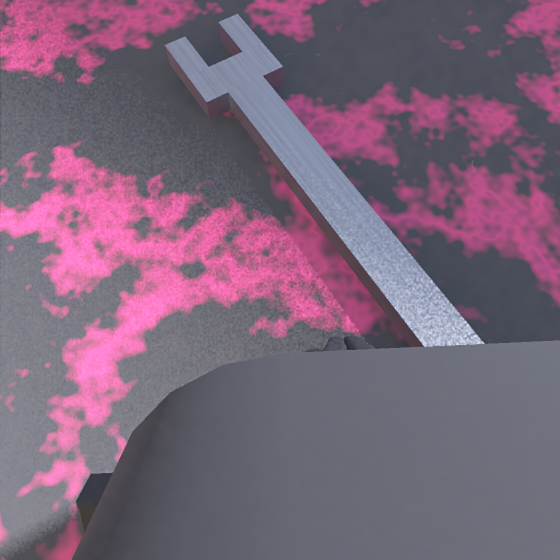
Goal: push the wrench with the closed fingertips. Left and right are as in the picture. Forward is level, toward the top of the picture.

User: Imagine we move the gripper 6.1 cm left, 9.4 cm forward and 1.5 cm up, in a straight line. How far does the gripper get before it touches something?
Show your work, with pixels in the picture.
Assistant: Path of the gripper's tip: [343, 341] to [144, 45]
Height above the table: 0.4 cm to 1.9 cm
Nothing is in the way.
Answer: All the way

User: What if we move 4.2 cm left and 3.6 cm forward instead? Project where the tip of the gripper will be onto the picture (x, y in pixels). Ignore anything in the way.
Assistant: [198, 226]

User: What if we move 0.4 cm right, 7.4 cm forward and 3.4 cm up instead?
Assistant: [359, 35]
